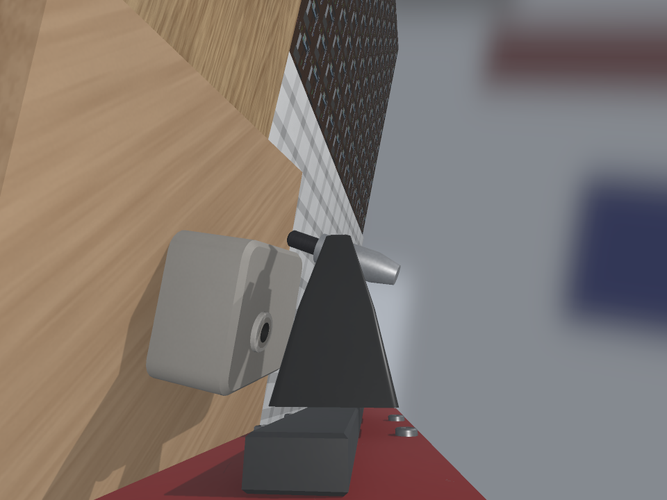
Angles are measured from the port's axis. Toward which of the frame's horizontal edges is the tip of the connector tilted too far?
Toward the top edge

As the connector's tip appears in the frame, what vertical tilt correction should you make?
Tip tilted down

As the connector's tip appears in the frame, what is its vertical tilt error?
Tip tilted up

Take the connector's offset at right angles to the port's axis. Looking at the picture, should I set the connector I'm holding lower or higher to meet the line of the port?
lower

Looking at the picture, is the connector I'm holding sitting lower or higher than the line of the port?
higher

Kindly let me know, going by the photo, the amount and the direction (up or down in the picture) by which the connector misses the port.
Up, 30.8 mm

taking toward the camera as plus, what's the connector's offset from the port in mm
-1.2 mm

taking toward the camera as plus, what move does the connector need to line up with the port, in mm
+1.2 mm
